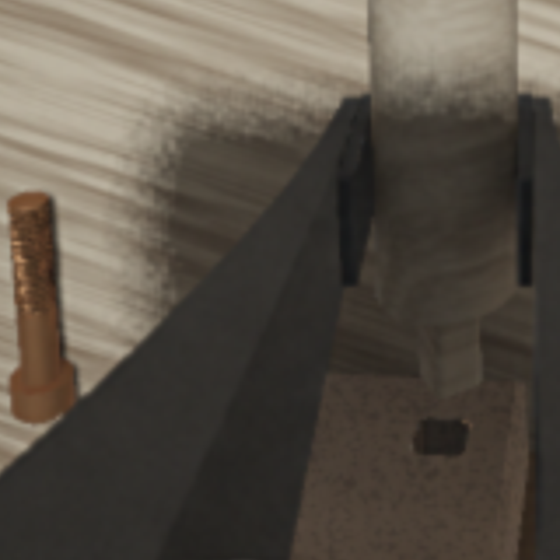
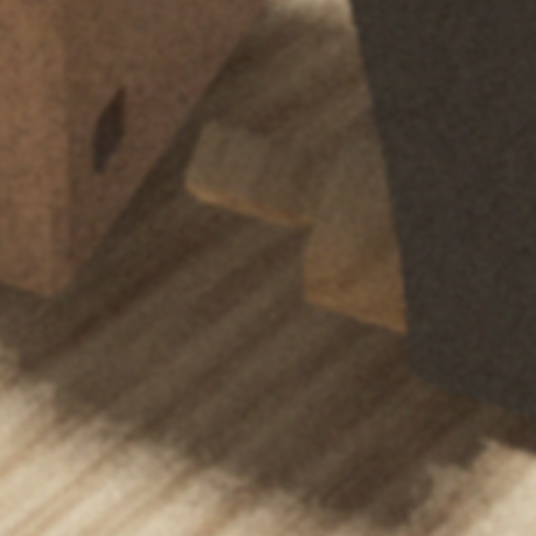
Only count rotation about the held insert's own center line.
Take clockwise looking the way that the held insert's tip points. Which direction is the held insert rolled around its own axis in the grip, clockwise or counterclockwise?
counterclockwise
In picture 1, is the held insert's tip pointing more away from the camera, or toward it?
away
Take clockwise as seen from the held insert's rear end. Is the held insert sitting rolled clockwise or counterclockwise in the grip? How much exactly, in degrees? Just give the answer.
counterclockwise, 31°
